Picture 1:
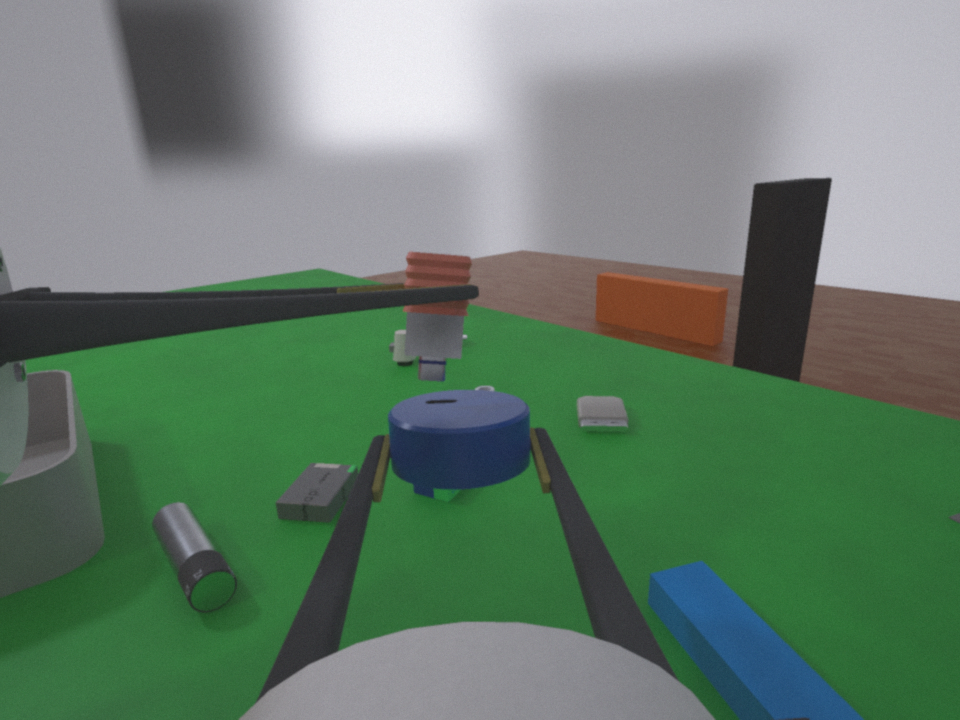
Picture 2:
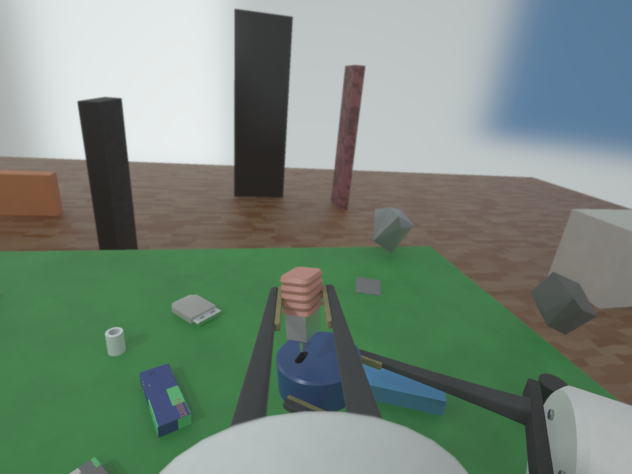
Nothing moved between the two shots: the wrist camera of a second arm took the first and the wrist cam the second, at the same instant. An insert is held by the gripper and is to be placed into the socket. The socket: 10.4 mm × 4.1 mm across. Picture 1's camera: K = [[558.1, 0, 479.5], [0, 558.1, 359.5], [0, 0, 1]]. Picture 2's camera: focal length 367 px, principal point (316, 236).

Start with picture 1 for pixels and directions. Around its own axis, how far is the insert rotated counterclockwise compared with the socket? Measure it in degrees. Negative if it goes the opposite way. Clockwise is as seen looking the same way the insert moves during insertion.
2

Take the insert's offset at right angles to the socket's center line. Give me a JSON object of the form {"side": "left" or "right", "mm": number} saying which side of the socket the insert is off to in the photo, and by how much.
{"side": "left", "mm": 3}

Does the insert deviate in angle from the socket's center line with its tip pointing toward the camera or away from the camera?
Toward

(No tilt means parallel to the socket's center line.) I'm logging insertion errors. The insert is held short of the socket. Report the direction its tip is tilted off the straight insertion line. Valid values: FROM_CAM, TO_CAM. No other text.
TO_CAM

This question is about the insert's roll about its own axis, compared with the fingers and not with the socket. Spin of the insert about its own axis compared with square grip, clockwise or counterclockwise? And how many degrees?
26° clockwise

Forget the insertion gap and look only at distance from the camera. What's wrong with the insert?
Too close to the camera.

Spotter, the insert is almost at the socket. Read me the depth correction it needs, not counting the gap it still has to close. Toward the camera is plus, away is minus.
-4 mm

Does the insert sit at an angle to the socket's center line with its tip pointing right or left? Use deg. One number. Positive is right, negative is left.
-7

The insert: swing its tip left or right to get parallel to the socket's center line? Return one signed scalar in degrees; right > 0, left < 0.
7
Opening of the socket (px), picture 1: (441, 401)
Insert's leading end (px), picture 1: (431, 380)
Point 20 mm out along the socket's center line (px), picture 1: (438, 343)
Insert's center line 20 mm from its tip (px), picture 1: (435, 319)
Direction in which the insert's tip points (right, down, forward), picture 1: [-0.08, 0.99, 0.14]
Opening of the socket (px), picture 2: (301, 357)
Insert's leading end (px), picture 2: (304, 348)
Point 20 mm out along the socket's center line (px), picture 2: (300, 324)
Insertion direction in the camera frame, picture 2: [0.03, 0.95, 0.32]
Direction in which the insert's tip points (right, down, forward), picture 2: [0.03, 0.98, 0.19]
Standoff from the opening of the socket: 8 mm
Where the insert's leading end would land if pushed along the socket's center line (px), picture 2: (305, 361)
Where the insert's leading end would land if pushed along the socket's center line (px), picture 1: (432, 405)
